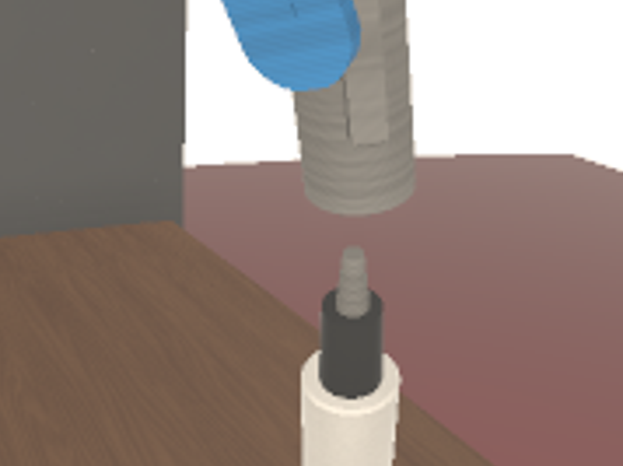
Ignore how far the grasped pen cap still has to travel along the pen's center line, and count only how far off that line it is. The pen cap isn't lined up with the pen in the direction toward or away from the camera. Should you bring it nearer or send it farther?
Farther
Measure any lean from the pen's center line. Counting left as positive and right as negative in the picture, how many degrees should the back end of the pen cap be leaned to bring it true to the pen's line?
-4.7°
